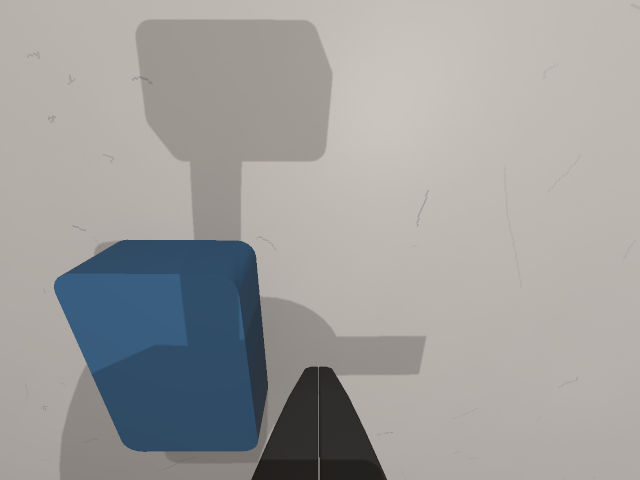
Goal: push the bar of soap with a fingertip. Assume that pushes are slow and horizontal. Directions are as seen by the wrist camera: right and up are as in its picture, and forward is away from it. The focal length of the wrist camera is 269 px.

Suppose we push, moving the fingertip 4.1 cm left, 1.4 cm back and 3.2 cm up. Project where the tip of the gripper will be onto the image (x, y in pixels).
[196, 296]

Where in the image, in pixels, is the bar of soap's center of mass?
[187, 351]

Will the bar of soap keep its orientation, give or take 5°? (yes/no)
no

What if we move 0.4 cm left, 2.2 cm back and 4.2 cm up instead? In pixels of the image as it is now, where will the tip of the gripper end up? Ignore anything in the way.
[306, 270]

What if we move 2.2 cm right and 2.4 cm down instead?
[373, 432]

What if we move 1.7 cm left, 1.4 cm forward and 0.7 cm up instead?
[280, 340]
